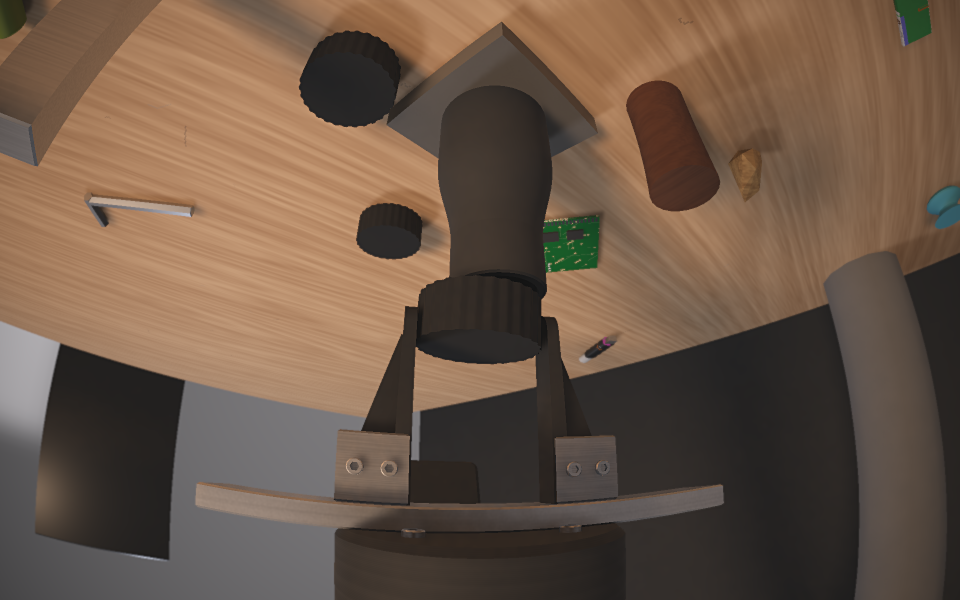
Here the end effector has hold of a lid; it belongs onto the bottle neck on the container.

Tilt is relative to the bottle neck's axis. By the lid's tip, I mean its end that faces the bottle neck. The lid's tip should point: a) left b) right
a
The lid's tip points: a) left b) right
b
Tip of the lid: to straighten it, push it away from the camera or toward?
Away
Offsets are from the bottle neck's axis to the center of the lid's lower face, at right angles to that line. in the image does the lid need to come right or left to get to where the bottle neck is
right
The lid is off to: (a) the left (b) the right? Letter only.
a
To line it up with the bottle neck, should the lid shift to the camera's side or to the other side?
the other side
